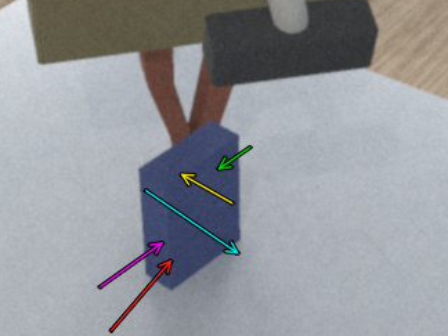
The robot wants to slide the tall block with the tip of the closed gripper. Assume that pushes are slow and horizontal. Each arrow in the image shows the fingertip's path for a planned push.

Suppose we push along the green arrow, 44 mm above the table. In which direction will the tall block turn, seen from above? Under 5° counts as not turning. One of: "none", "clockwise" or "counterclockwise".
none
